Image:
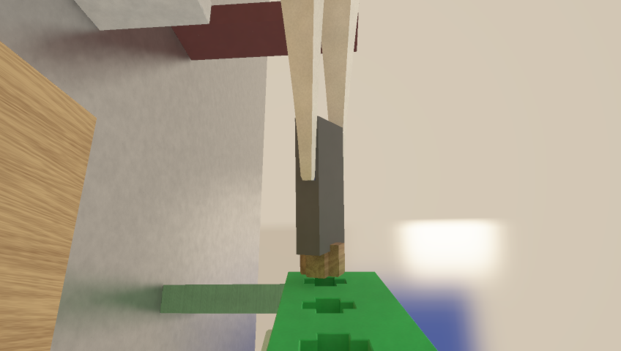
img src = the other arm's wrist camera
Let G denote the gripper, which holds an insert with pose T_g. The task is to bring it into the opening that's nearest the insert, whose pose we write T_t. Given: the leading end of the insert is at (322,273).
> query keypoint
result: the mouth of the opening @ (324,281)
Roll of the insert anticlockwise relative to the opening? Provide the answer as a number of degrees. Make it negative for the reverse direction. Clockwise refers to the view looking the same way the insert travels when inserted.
-22.0
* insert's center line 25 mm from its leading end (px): (321,222)
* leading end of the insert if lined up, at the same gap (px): (324,273)
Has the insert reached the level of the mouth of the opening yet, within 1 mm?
no
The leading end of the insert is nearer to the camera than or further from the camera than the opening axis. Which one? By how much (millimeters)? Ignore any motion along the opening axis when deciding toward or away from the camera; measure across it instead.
1.9 mm nearer
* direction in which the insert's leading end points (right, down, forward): [0.01, 1.00, -0.04]
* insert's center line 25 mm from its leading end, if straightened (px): (322,222)
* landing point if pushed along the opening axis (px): (322,281)
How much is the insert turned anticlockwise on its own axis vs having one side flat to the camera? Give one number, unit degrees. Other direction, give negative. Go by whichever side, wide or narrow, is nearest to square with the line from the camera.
-20.4
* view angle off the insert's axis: 78.3 degrees
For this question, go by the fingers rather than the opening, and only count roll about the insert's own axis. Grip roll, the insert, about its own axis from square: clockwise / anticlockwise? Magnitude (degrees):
0.0 degrees
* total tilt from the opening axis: 0.7 degrees
